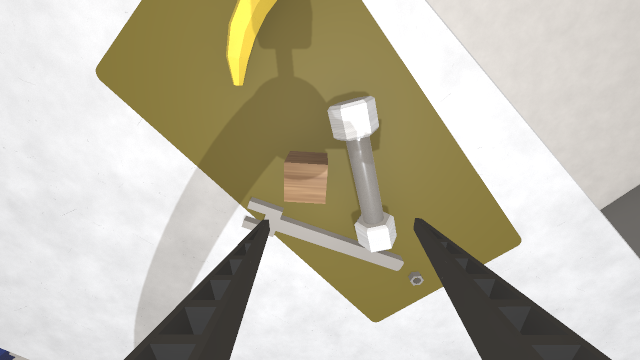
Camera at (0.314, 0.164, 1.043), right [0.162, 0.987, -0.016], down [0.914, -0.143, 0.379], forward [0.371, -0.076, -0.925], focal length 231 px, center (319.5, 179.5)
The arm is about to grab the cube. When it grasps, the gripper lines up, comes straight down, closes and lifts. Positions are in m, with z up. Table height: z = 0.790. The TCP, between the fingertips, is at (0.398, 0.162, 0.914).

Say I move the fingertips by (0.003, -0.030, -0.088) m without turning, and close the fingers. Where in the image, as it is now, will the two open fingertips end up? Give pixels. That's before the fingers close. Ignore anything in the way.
(260, 182) and (352, 181)

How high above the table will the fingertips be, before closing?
0.036 m

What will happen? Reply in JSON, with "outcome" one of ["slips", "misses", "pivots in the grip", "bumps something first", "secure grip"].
{"outcome": "secure grip"}

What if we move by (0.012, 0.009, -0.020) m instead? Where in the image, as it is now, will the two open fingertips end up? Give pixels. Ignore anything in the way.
(290, 222) and (416, 221)

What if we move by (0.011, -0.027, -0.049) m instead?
(254, 208) and (362, 207)

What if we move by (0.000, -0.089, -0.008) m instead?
(152, 234) and (282, 233)

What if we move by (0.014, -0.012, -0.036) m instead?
(269, 217) and (383, 216)

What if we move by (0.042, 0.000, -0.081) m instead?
(296, 215) and (386, 214)

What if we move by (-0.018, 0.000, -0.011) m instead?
(265, 193) and (407, 192)

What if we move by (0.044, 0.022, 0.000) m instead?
(314, 272) and (446, 271)

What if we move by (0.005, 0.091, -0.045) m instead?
(392, 185) and (509, 183)
